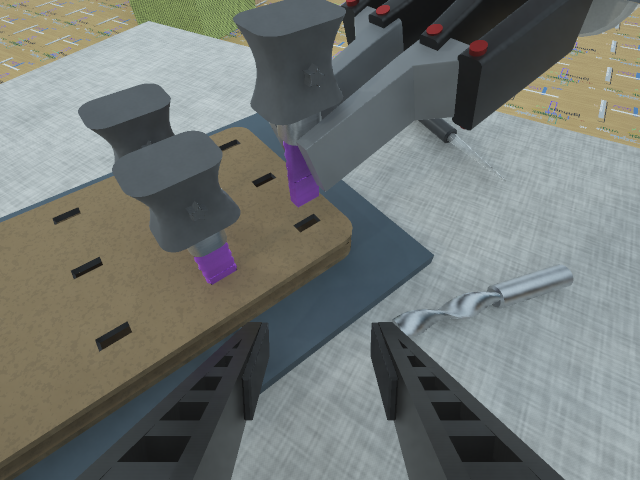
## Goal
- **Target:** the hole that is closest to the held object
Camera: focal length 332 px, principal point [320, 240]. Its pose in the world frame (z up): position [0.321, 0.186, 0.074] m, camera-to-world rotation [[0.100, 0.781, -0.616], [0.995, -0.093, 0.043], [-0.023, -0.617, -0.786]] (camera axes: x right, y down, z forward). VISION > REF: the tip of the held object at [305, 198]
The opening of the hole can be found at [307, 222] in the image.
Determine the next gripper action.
It's lined up and straight, so push it straight in.
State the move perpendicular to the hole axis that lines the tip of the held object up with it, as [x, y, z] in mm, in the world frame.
[0.0, 0.0, 0.0]
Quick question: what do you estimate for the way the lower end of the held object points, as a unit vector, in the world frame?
[0.00, 0.00, -1.00]
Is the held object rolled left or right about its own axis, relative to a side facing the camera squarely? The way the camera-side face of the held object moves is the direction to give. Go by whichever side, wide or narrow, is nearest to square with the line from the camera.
Right
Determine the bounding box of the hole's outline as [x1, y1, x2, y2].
[293, 213, 320, 232]
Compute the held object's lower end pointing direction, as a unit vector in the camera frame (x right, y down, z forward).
[0.02, 0.62, 0.79]
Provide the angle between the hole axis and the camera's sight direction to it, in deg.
41
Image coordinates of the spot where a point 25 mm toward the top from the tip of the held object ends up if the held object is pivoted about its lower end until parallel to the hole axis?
[300, 142]
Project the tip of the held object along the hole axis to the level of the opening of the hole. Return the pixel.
[307, 222]
